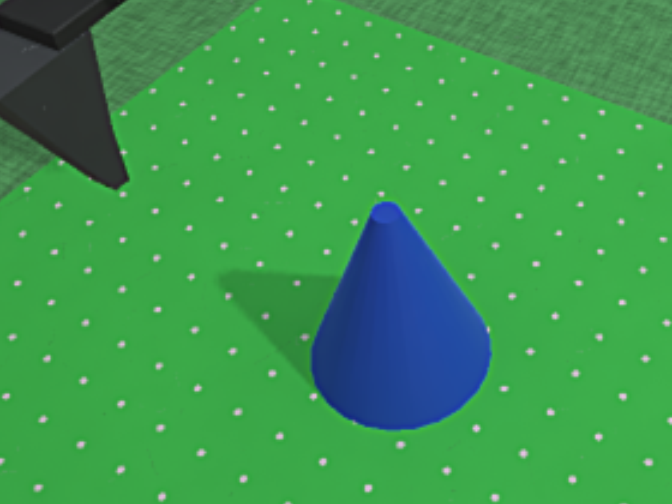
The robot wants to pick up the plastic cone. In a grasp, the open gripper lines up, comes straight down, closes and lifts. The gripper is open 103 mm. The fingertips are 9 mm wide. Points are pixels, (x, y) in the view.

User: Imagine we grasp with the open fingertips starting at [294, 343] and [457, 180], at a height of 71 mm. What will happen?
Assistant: It's held firmly, and lifts cleanly.
